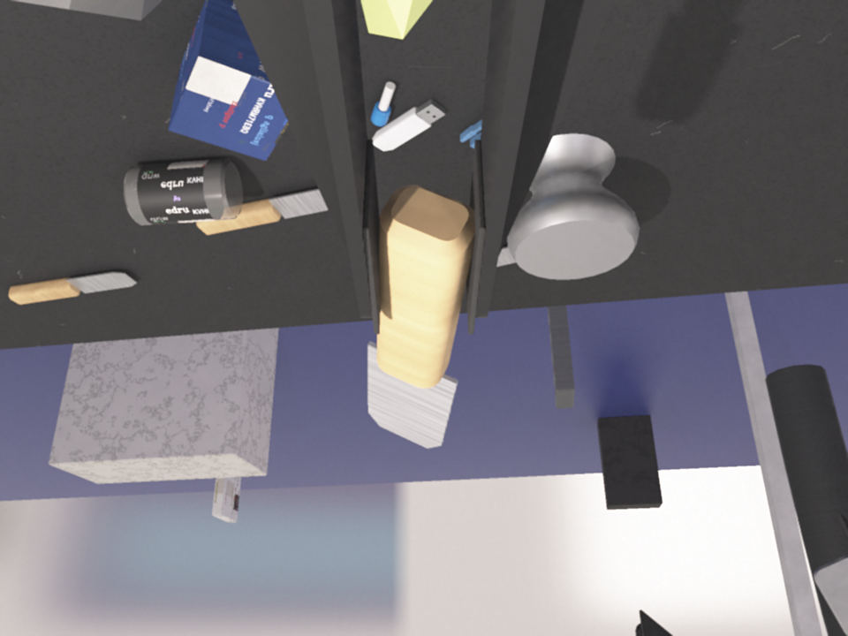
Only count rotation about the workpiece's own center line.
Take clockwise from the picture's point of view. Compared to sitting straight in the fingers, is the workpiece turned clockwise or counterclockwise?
Clockwise
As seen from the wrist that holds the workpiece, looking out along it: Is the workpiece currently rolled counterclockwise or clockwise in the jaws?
Clockwise
